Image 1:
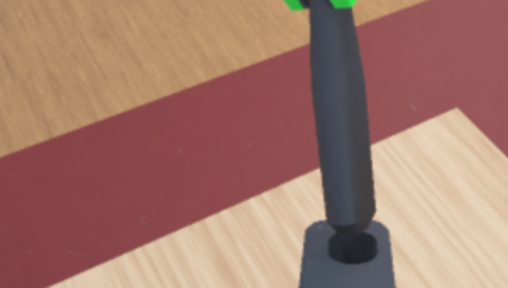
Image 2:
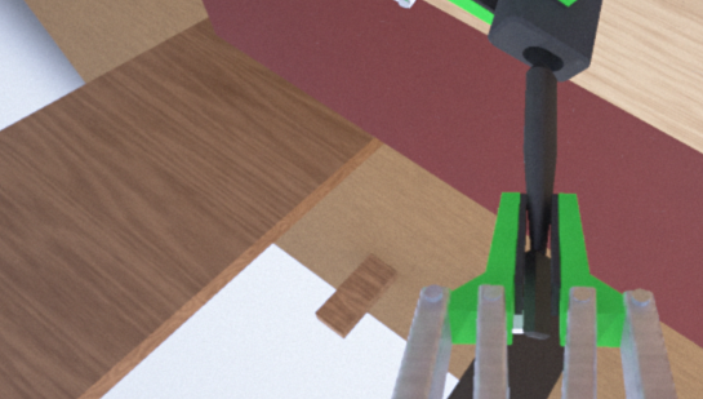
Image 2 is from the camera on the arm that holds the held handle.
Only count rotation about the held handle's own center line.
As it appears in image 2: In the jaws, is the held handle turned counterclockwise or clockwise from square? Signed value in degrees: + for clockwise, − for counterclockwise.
-26
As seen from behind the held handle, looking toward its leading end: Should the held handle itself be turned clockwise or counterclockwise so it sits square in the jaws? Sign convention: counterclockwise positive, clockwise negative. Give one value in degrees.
-26
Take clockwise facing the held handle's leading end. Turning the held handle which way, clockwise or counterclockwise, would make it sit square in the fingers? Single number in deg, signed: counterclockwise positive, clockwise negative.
26
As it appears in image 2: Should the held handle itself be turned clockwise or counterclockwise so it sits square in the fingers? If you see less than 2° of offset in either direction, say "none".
Clockwise
